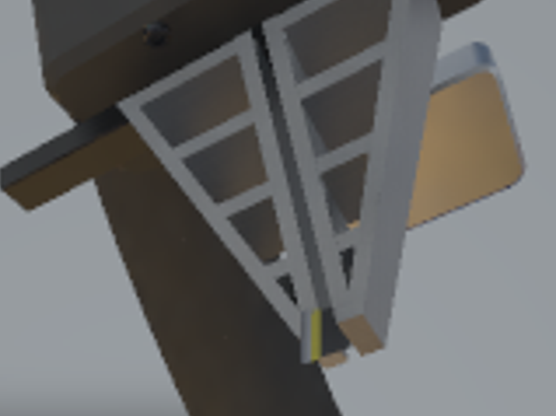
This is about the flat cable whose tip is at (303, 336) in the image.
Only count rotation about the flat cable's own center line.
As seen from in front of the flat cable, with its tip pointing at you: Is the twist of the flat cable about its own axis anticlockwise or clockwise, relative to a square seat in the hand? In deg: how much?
clockwise, 19.6 degrees
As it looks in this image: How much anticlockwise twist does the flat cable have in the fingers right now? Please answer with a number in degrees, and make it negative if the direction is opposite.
-19.6
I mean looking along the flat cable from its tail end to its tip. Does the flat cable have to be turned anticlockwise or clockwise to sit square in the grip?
clockwise
